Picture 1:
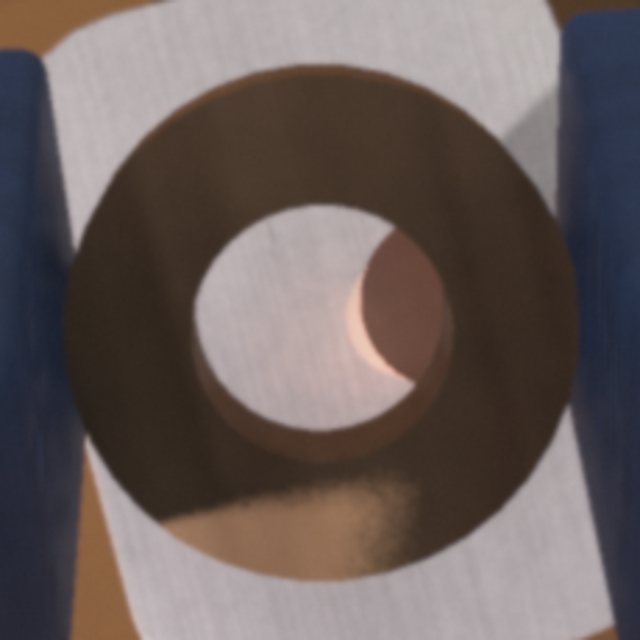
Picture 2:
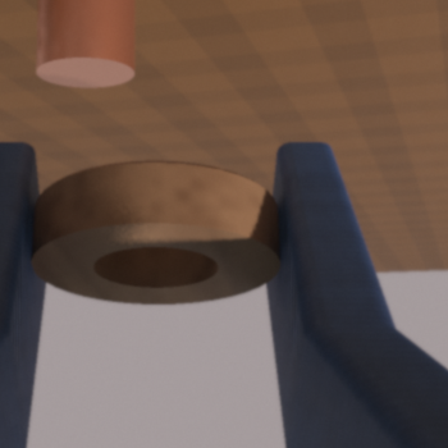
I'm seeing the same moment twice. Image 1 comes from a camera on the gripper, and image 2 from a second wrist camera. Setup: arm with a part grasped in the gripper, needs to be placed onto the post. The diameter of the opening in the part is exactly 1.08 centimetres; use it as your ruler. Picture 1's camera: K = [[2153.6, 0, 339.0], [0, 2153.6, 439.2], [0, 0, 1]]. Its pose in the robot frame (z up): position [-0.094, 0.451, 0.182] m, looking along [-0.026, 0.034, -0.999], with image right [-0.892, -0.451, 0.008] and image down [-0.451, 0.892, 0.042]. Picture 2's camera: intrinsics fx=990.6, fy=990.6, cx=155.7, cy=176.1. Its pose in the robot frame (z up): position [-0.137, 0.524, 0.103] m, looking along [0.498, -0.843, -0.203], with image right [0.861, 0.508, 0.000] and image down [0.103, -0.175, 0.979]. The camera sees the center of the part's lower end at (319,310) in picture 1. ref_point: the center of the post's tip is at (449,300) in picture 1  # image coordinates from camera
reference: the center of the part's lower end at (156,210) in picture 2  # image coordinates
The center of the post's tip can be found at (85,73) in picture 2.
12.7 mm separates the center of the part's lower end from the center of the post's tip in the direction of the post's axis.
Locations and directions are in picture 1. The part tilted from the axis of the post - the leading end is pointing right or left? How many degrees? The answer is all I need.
Left, 1°
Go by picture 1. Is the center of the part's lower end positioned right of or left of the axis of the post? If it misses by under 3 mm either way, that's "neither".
Left
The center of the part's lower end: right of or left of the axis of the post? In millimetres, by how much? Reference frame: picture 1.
Left, 6 mm
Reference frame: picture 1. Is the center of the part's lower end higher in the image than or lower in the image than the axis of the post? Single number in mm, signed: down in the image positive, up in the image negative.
1
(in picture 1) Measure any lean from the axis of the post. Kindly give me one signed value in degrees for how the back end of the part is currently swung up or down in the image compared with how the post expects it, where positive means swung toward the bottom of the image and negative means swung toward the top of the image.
+12°
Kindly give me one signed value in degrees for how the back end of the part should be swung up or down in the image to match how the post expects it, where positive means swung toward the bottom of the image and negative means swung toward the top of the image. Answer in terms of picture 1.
-12°
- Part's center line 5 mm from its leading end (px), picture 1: (322,333)
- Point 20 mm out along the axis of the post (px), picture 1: (479,288)
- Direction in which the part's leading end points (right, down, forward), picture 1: [-0.03, -0.26, 0.97]
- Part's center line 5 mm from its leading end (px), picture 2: (155,264)
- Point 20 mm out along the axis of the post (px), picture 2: (82,293)
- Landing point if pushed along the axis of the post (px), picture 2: (156,72)
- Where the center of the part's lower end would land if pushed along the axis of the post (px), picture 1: (320,314)
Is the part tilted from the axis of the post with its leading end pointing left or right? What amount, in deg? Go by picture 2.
Right, 1°
